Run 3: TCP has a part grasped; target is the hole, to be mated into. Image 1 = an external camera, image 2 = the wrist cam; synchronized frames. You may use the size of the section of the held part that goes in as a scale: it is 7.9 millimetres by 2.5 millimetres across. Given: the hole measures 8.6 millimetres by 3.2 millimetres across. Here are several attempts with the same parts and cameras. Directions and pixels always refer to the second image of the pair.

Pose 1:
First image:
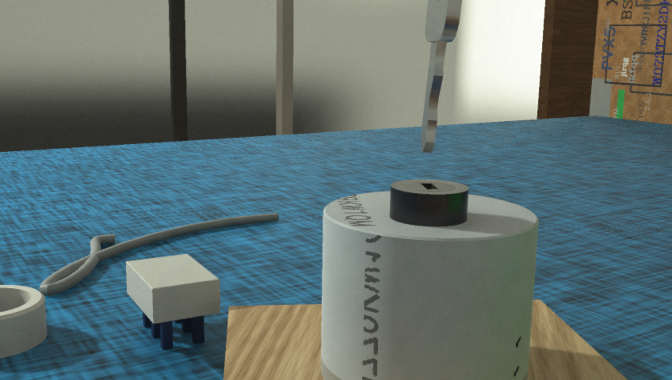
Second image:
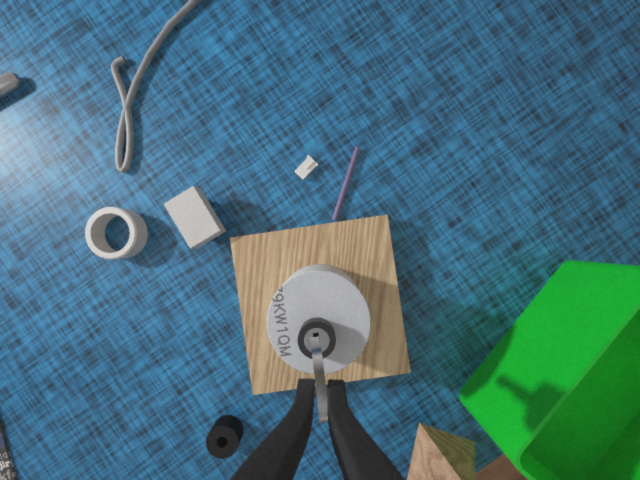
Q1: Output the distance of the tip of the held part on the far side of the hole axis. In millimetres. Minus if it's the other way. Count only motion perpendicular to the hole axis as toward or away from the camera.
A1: -1.1
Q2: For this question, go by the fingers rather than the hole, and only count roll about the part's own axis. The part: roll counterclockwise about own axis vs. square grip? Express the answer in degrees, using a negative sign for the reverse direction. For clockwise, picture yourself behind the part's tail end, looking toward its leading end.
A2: 8
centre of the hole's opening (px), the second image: (316, 340)
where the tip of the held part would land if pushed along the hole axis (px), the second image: (314, 338)

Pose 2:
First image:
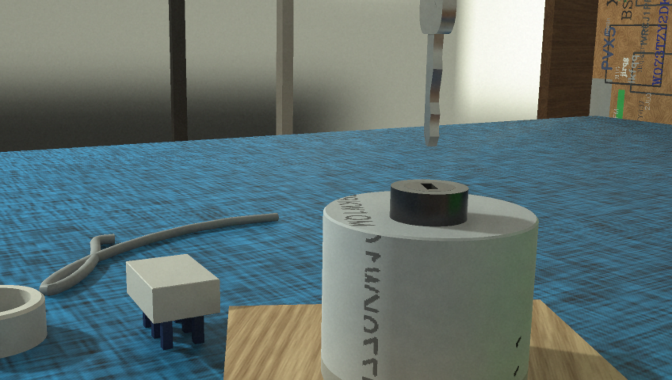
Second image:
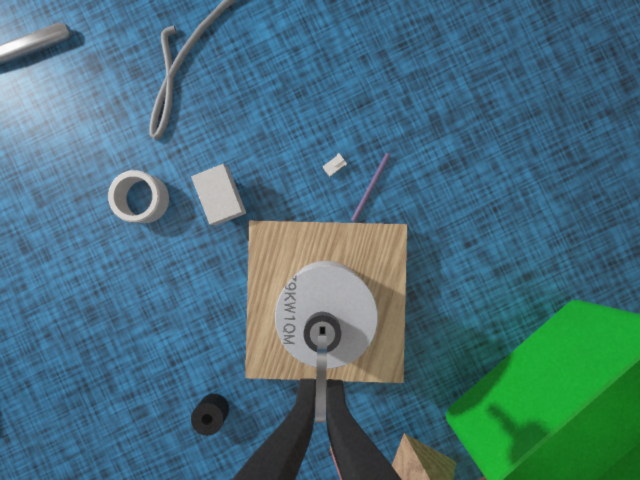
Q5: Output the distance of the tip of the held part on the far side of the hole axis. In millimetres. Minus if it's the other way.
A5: 0.0
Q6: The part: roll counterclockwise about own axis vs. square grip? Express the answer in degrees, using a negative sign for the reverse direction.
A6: 0
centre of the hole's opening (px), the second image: (322, 334)
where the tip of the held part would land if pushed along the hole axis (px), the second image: (322, 334)

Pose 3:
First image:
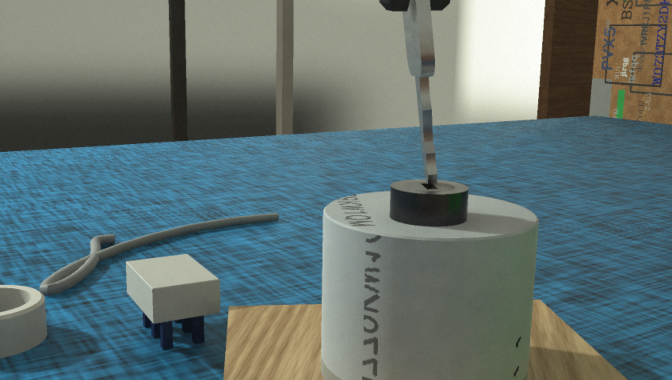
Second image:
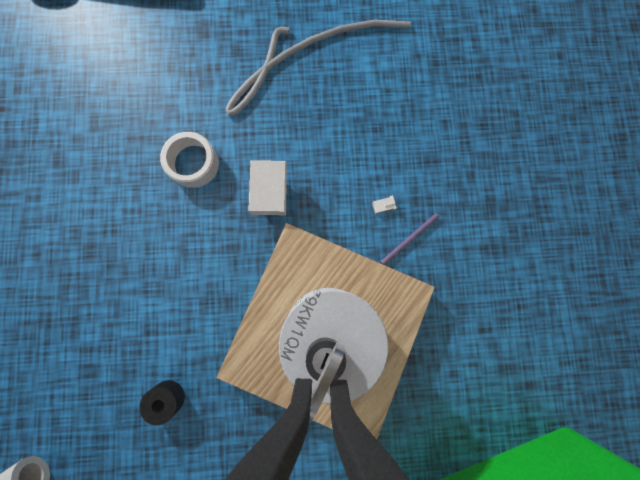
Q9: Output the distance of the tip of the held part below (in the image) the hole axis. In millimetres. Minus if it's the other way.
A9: -2.4
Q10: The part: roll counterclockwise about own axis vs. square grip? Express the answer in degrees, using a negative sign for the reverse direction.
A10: -25
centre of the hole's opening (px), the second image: (326, 361)
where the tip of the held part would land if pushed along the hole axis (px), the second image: (330, 356)

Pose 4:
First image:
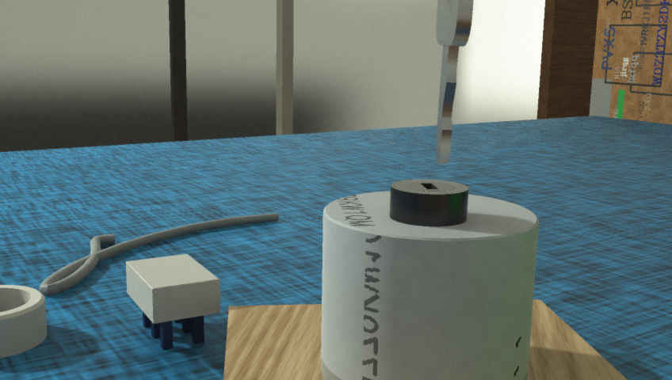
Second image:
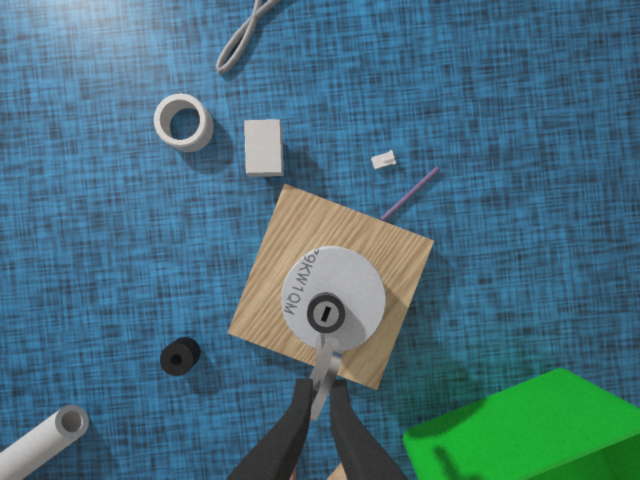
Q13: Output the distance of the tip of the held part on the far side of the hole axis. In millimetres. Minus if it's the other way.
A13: 10.4
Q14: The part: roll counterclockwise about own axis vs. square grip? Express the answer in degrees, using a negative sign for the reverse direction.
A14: -23
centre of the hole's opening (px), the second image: (326, 314)
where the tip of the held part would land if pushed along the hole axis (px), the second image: (319, 333)
